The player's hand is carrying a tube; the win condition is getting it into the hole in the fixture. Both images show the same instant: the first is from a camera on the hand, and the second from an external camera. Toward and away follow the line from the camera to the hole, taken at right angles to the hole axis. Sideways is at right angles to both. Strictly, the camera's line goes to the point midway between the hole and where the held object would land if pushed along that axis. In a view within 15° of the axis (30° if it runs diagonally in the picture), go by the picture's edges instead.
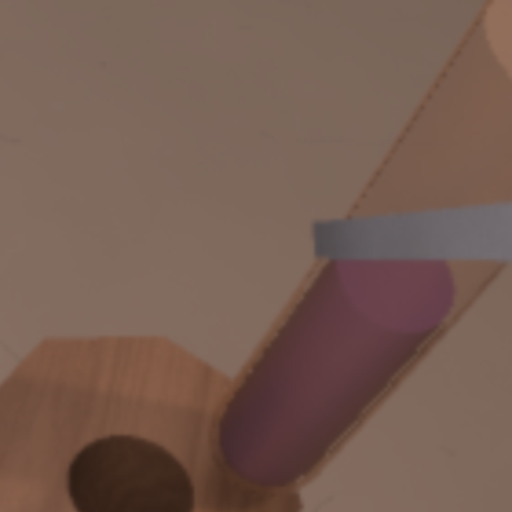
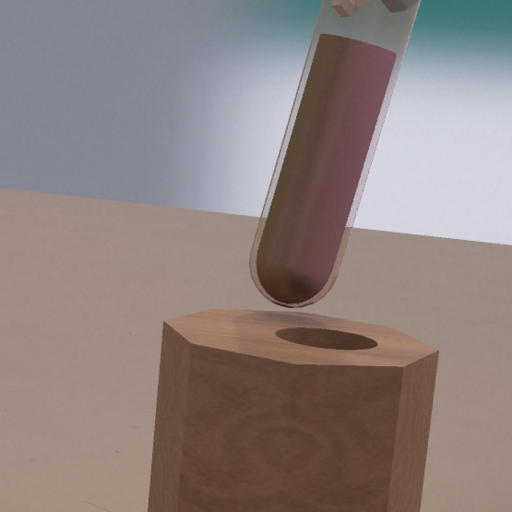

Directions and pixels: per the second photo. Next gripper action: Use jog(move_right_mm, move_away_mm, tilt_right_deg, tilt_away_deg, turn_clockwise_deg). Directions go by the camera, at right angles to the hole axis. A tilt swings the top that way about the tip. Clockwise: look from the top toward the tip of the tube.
jog(9.9, -18.0, -11, -2, 0)
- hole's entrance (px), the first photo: x=131, y=488
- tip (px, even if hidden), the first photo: x=251, y=459
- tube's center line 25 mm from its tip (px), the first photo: x=306, y=390
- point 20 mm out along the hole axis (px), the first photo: x=165, y=413
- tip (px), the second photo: x=281, y=305
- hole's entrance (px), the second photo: x=326, y=338
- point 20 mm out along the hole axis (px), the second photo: x=336, y=240
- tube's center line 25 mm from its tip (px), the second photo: x=314, y=194
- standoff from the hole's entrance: 3 mm
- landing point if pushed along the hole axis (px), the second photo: x=280, y=317
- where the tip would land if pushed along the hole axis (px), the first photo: x=246, y=468
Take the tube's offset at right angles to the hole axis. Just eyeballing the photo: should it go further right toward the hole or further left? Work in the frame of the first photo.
It should go further left.
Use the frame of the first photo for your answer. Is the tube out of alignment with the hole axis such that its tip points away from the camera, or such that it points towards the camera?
away
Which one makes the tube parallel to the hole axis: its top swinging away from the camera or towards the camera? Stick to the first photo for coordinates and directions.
away
